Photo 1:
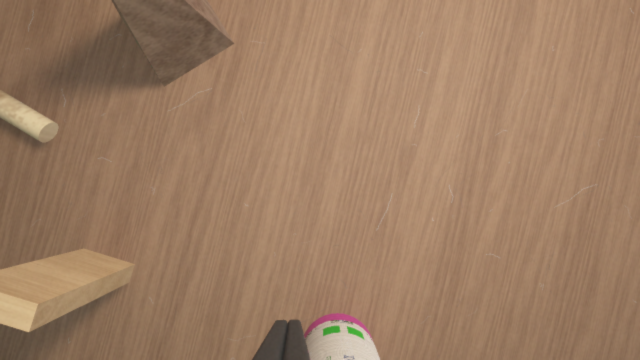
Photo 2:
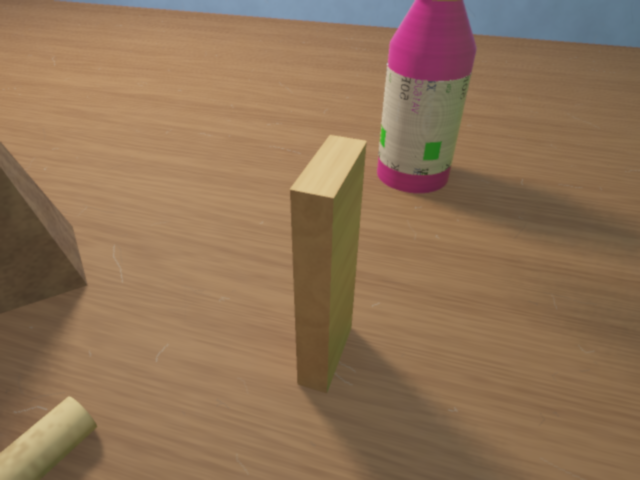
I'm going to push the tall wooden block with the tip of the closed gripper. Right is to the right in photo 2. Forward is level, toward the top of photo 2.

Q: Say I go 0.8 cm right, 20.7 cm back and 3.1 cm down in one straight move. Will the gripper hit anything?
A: No.
